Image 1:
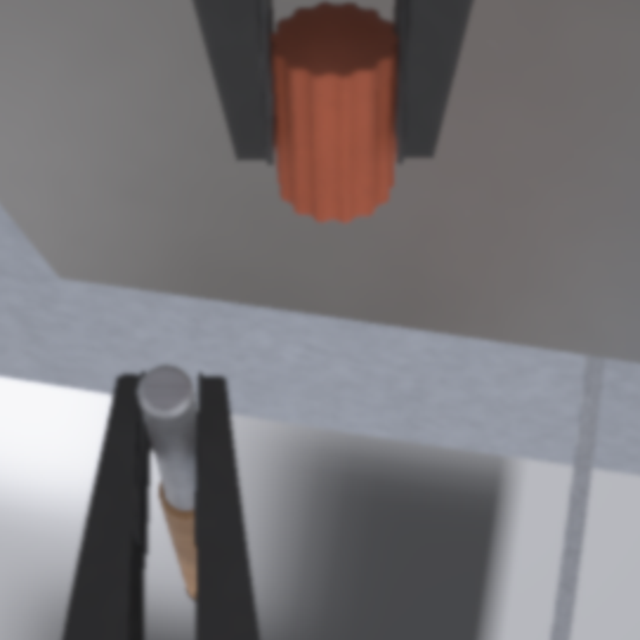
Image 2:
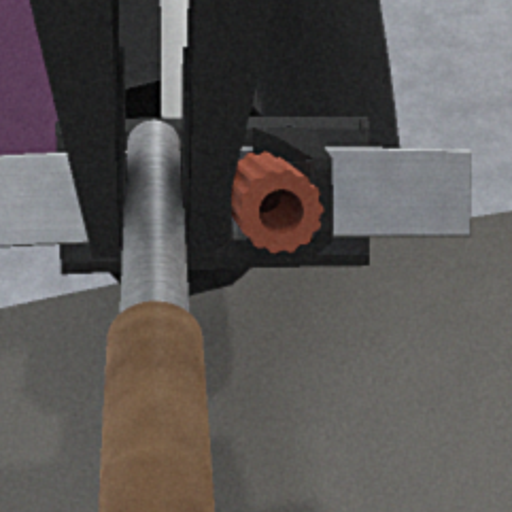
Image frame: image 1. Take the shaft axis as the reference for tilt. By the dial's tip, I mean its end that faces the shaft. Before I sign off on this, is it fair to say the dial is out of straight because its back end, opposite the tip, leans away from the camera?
Yes
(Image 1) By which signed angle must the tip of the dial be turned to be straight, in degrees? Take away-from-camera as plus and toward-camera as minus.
+17°
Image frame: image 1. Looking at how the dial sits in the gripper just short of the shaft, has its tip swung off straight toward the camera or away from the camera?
Its tip has swung 17° toward the camera.
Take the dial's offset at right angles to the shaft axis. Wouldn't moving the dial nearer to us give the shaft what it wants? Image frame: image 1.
Yes
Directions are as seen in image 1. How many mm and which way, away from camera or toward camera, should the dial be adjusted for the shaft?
19.8 mm toward the camera.
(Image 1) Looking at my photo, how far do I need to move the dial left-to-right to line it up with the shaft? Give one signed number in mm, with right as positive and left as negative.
-21.4 mm
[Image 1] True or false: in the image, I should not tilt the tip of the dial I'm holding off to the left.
False
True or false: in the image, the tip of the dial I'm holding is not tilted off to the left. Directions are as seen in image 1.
True
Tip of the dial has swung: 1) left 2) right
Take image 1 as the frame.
2
